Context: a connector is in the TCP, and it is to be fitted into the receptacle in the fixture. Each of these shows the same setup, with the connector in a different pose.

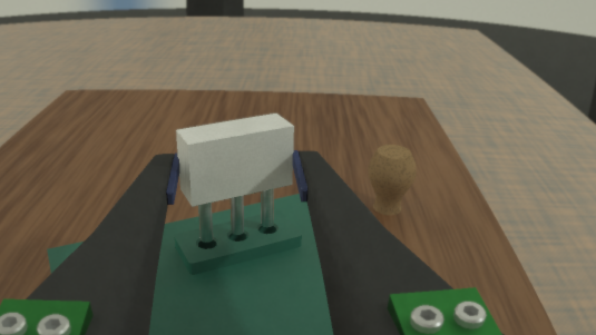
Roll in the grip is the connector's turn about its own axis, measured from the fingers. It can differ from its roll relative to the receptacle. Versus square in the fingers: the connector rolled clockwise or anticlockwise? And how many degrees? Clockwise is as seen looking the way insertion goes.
22° anticlockwise
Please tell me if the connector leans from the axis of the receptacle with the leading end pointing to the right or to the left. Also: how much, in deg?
0°
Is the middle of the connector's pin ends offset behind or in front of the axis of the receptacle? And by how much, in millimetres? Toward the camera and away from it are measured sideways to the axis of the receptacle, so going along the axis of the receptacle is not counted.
0.3 mm behind

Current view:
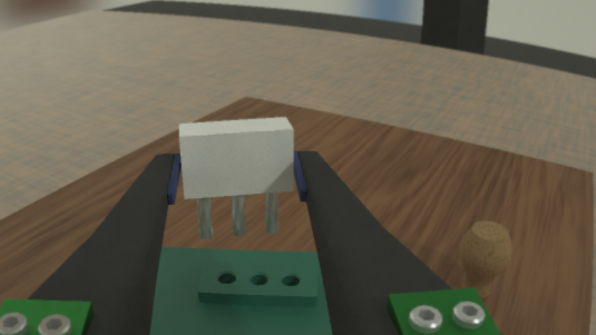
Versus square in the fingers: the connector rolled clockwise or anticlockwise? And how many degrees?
5° anticlockwise
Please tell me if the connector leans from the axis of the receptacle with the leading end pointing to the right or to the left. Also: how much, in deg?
1° right
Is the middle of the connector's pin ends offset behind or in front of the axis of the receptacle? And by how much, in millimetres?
3.2 mm behind

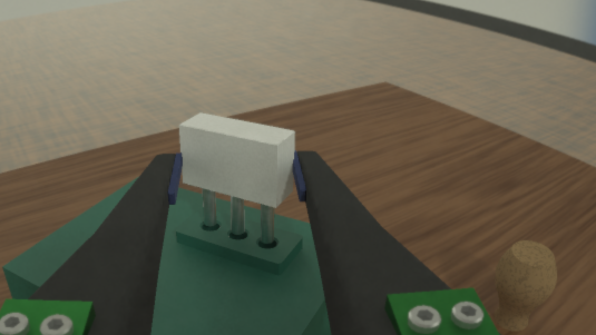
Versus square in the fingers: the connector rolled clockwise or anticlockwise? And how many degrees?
31° clockwise
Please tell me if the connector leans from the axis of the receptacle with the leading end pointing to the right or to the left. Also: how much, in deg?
0°
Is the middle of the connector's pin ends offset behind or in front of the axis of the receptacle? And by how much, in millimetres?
0.3 mm behind

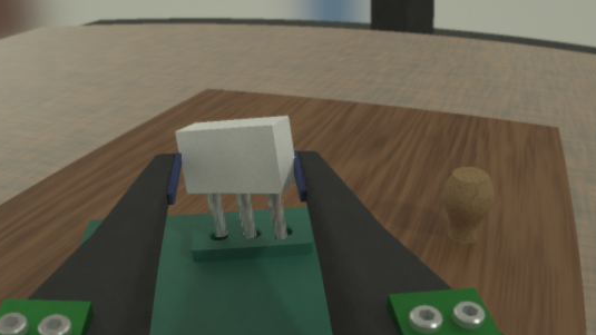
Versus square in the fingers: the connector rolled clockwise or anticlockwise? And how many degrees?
29° clockwise
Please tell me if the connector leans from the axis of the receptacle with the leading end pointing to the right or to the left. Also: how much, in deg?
6° right
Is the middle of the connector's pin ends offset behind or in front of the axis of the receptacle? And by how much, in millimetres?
7.6 mm in front

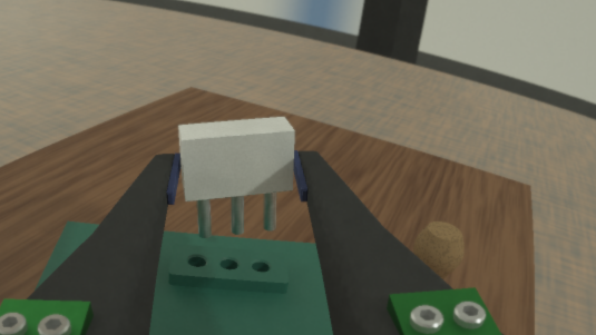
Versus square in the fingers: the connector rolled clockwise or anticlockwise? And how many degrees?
9° anticlockwise
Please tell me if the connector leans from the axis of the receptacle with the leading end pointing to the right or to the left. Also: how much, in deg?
7° right
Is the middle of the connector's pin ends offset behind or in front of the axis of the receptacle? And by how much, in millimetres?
2.3 mm behind

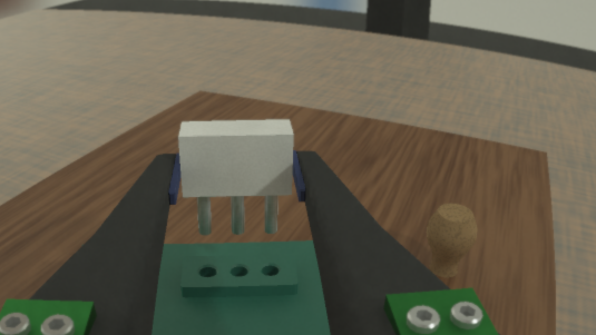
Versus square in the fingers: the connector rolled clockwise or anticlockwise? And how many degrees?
0°
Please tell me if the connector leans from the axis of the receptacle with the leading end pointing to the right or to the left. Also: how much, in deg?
0°
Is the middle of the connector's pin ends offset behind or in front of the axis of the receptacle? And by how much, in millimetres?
0.0 mm

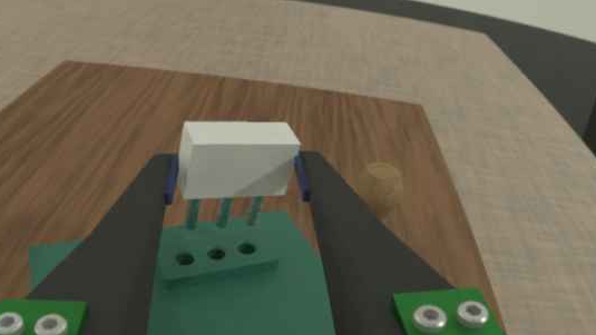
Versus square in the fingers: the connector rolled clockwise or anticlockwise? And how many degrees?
16° anticlockwise
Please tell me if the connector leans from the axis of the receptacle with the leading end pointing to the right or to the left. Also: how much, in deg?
7° left
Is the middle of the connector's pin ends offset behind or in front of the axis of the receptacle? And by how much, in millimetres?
7.4 mm behind
